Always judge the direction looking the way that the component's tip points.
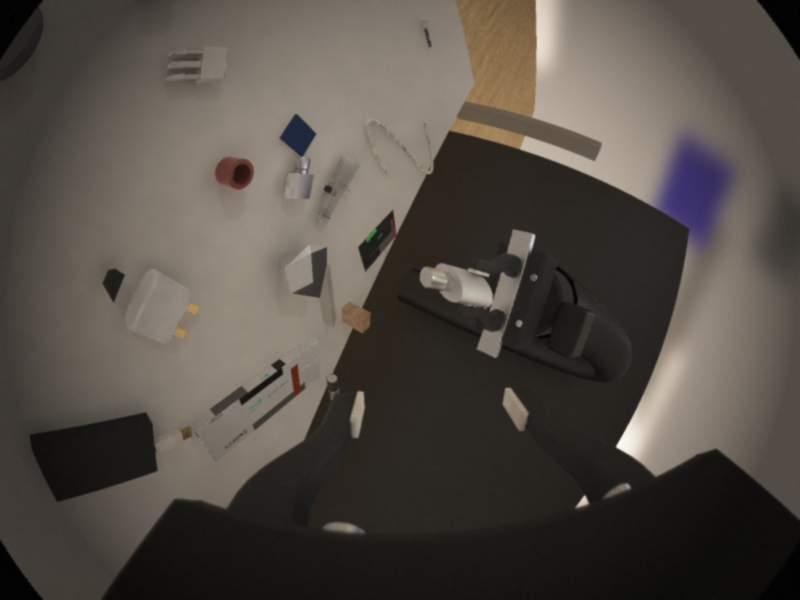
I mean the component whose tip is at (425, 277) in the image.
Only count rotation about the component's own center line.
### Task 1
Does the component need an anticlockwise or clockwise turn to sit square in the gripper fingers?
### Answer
clockwise
